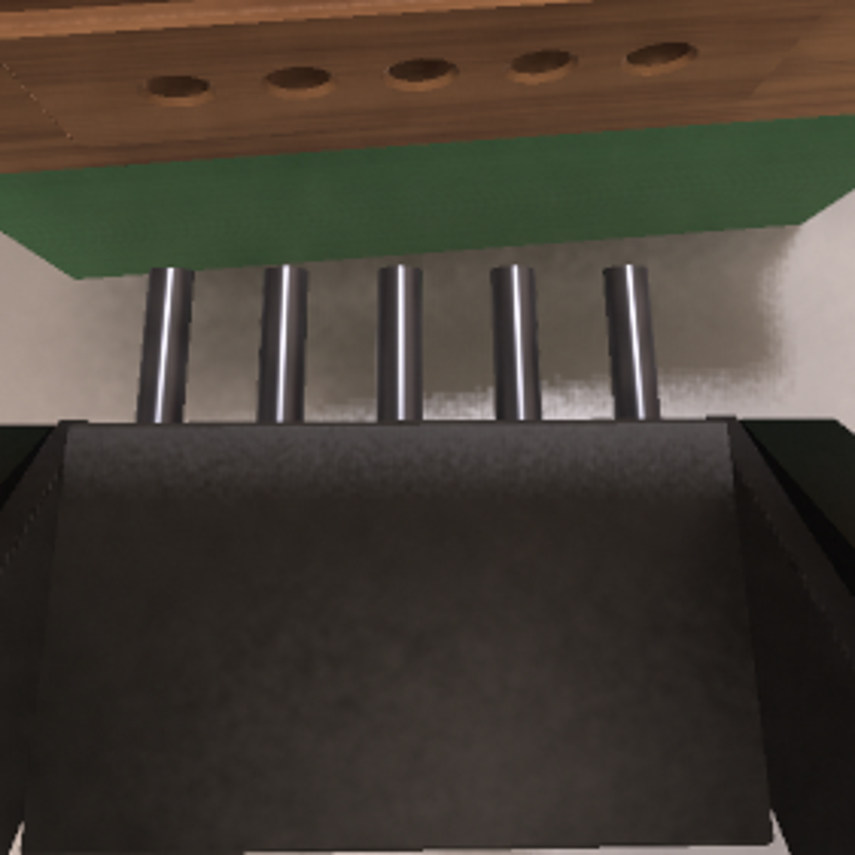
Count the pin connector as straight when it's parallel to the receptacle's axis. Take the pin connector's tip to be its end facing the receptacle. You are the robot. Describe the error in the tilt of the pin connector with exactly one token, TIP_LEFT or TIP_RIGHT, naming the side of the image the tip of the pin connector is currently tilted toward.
TIP_RIGHT
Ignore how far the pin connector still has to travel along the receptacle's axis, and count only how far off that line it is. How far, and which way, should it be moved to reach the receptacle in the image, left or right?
3 mm right
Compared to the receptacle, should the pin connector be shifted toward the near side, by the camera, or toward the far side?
Toward the near side, 9 mm.
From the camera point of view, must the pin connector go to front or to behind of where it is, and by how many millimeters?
To front, 9 mm
